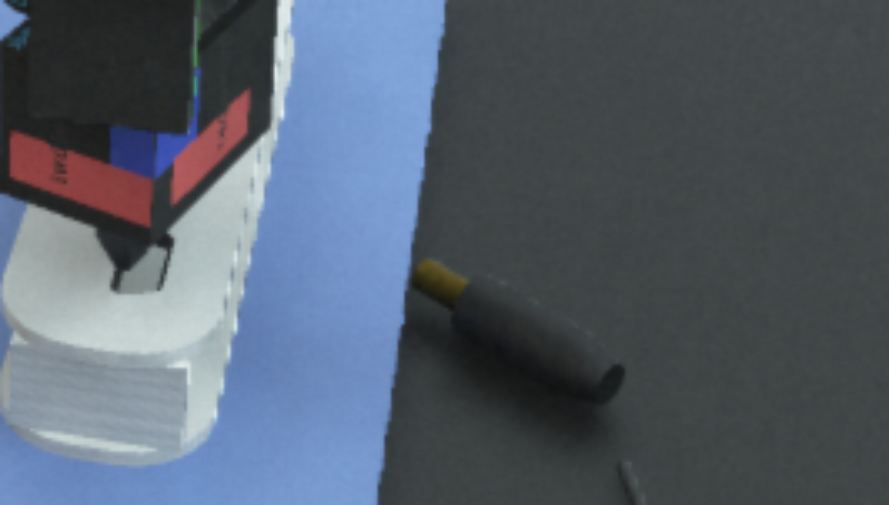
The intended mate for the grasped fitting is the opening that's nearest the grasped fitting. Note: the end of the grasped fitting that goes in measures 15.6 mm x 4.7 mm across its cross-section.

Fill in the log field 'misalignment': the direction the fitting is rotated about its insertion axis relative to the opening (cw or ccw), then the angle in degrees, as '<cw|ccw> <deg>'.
cw 20

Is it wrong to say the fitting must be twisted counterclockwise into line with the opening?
No

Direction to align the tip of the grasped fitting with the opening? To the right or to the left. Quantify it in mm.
Right, 1.6 mm

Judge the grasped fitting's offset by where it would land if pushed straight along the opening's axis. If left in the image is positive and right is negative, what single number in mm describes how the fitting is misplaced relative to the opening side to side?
+1.6 mm
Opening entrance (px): [143, 259]
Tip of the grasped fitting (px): [132, 259]
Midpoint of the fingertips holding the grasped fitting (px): [136, 33]
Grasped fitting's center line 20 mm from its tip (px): [136, 145]
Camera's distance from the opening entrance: 46.0 cm
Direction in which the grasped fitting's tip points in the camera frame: [0.01, 0.90, 0.43]
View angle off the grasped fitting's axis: 55°

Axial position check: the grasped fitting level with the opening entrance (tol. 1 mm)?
Yes
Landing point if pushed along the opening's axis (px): [132, 262]
